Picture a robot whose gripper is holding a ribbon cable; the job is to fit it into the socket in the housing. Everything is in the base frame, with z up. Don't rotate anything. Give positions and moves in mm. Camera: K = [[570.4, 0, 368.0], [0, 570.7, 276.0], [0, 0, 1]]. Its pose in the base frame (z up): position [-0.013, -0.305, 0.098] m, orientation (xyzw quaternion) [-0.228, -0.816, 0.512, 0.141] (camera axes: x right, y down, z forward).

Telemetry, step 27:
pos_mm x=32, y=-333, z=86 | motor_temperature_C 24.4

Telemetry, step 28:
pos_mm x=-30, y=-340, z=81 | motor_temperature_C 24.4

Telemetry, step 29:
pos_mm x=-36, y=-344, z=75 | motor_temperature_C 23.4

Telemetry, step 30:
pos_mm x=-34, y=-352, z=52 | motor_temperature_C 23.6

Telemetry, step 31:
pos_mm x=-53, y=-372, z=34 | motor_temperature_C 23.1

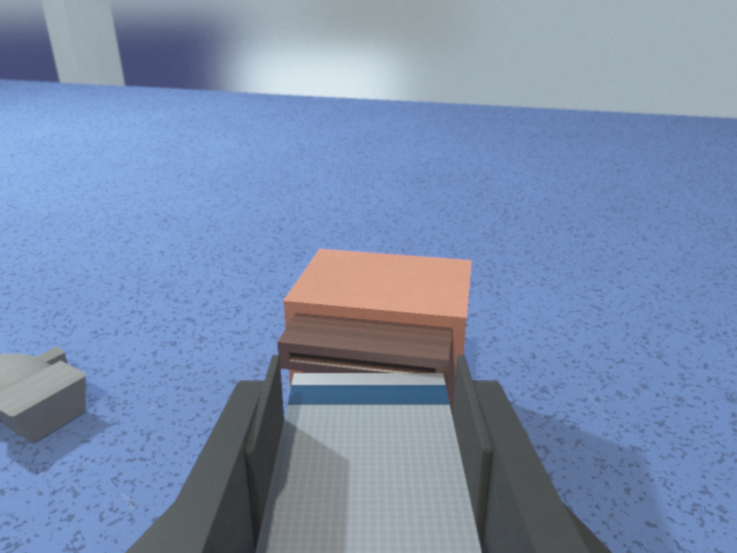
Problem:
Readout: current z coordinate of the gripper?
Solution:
34 mm
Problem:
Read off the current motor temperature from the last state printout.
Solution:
23.1 C
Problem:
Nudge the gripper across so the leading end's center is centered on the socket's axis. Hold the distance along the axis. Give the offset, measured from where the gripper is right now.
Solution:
x=2, y=-1, z=0
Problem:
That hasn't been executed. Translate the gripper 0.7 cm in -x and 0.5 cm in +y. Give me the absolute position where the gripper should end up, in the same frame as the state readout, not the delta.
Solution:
x=-60, y=-367, z=34
